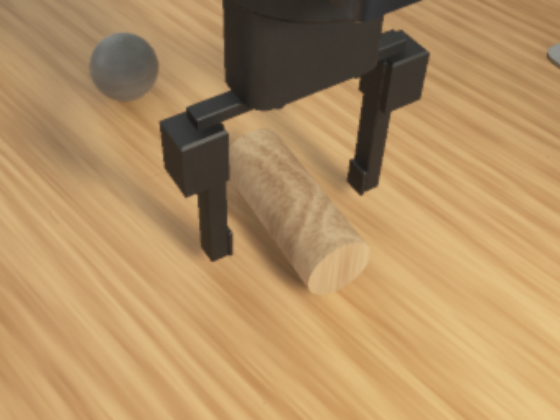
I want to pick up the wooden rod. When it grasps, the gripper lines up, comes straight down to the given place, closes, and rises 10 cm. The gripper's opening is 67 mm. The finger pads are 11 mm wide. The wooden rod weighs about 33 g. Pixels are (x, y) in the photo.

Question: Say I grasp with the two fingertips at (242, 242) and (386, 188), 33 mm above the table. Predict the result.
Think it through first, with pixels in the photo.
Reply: Way in: clear.
Between the pads: nothing. They close 3 mm short of it.
Answer: The fingers miss it, and close on air.
